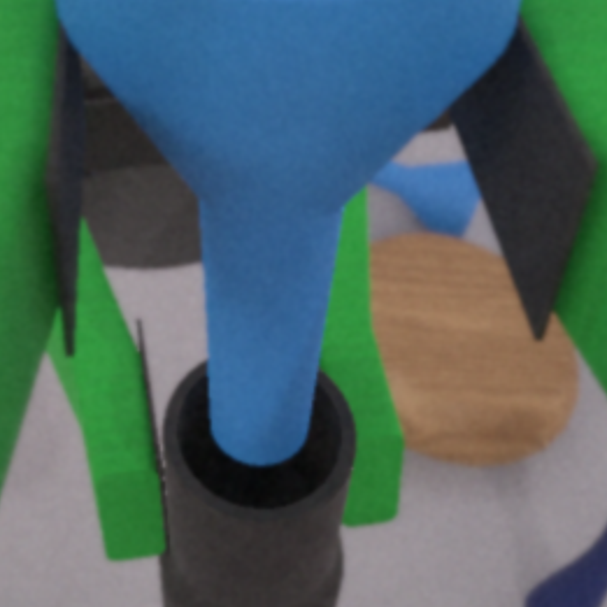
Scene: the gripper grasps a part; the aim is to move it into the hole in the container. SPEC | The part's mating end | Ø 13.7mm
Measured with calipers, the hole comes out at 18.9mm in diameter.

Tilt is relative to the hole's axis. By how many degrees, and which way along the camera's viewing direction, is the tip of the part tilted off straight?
7° toward the camera
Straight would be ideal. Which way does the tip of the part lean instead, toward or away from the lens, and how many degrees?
Toward the lens, 7°
